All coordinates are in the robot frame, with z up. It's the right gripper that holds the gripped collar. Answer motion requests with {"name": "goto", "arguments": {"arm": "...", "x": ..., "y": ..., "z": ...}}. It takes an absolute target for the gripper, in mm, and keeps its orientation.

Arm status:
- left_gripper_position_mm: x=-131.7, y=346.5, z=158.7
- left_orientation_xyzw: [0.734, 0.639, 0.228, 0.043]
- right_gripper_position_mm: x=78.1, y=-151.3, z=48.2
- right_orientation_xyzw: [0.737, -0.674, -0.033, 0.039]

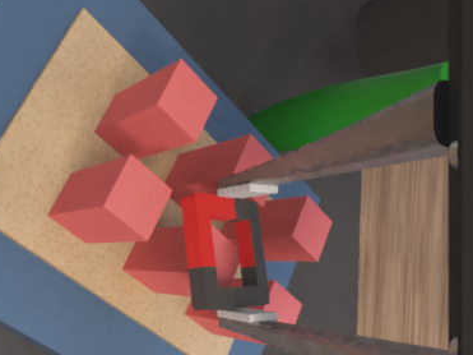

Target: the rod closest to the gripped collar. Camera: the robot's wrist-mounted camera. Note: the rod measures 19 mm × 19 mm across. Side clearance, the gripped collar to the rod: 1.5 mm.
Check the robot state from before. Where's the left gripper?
x=-131.7, y=346.5, z=158.7
